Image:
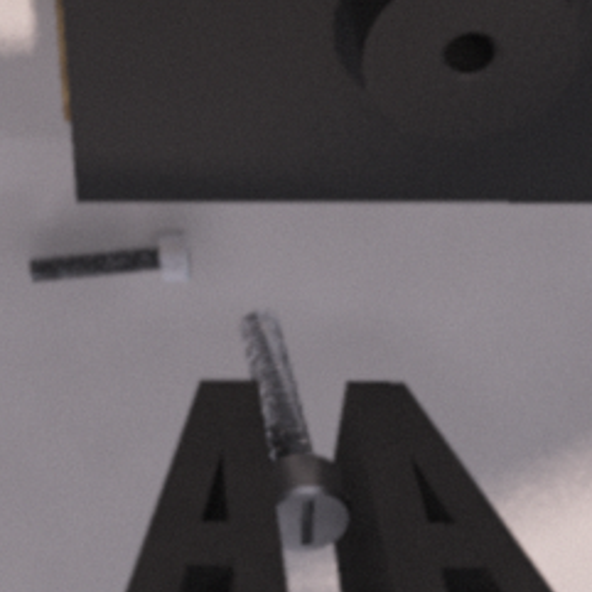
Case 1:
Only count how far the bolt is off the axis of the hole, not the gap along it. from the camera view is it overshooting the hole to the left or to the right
to the left

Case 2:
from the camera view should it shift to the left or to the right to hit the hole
to the right

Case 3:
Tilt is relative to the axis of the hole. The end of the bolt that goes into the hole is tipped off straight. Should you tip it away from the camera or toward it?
toward

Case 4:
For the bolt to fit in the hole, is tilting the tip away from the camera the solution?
No

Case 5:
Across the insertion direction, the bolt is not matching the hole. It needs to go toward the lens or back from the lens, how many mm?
Toward the lens, 15.5 mm.

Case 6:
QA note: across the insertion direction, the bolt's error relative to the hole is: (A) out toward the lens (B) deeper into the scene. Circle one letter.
B

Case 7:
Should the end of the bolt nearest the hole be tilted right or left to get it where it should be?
right
